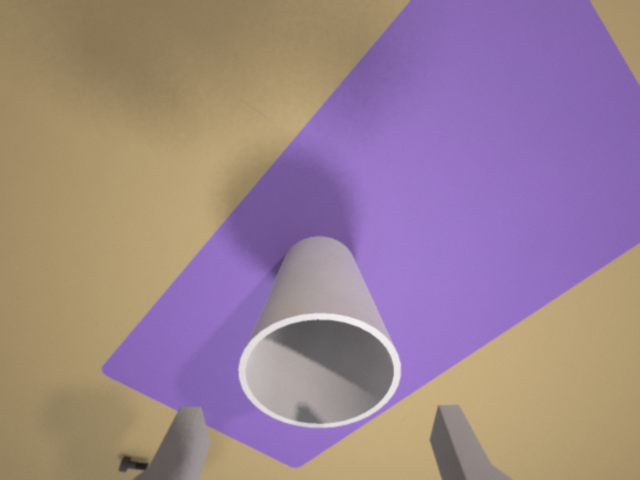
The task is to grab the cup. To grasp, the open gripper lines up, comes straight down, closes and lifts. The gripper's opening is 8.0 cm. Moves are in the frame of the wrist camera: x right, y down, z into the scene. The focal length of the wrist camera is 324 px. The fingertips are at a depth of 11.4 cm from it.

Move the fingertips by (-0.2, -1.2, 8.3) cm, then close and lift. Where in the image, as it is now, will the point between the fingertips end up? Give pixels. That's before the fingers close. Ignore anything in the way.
(316, 327)

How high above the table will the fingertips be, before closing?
7.5 cm

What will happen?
A finger hits the cup on the way in.

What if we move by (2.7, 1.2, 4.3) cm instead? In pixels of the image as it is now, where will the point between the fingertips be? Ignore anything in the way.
(375, 398)

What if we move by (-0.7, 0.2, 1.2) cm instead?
(302, 411)

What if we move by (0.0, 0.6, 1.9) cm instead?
(319, 412)

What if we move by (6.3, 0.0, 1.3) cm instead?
(481, 405)

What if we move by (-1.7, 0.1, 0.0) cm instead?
(272, 428)

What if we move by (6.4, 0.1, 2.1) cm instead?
(472, 397)
